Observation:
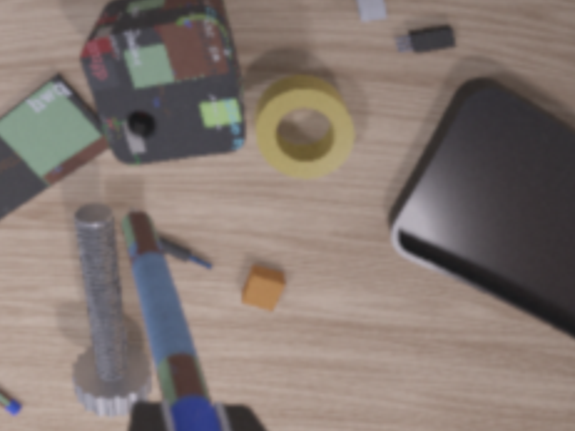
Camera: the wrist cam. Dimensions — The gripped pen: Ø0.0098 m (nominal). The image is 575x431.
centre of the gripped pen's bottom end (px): [131, 208]
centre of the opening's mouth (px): [140, 125]
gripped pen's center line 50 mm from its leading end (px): [157, 292]
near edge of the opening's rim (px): [143, 112]
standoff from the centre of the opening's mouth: 54 mm
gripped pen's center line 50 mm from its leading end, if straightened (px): [107, 316]
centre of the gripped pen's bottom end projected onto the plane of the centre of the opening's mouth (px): [148, 130]
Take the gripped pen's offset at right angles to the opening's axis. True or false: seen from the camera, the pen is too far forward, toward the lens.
False
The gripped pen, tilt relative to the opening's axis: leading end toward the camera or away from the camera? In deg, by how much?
away, 12°
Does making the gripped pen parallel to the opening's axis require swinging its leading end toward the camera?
yes
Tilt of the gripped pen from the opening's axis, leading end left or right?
left
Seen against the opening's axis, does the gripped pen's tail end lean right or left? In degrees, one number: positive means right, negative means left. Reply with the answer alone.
+12
